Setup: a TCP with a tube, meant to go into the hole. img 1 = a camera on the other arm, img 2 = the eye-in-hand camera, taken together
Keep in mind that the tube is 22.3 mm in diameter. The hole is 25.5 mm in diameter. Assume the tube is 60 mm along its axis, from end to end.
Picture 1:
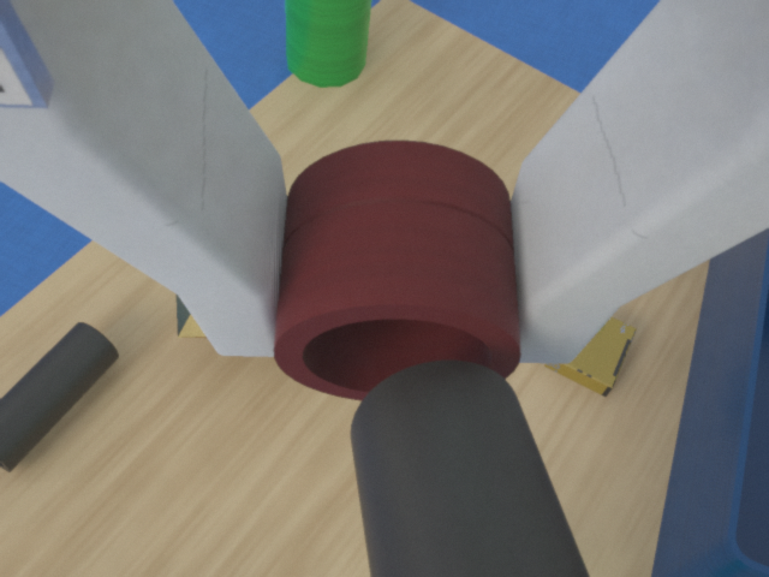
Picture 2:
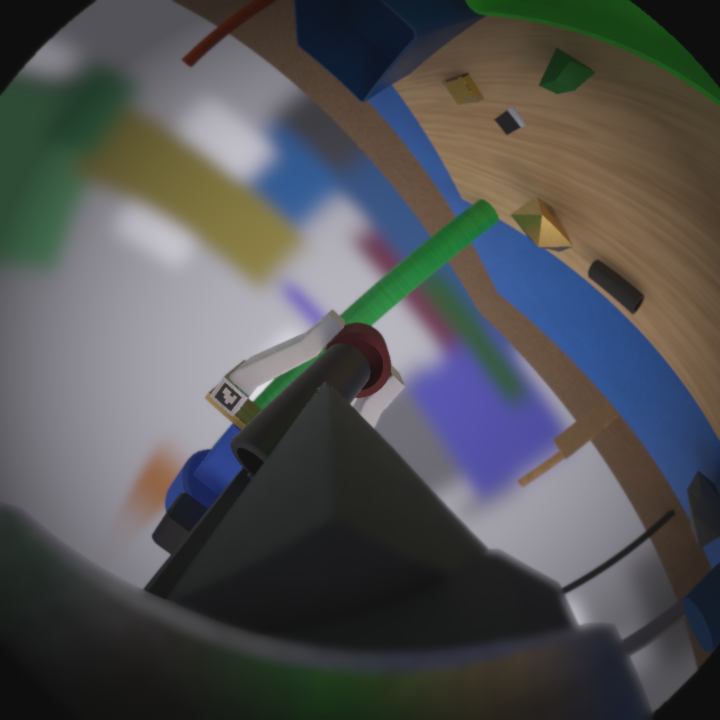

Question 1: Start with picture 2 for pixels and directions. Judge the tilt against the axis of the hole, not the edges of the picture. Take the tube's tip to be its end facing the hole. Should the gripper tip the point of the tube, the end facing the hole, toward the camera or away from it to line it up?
Away from it

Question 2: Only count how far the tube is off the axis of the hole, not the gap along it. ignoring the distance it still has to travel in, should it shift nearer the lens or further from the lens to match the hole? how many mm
further from the lens, 2.9 mm

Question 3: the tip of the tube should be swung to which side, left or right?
left

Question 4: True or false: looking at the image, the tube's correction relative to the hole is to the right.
True
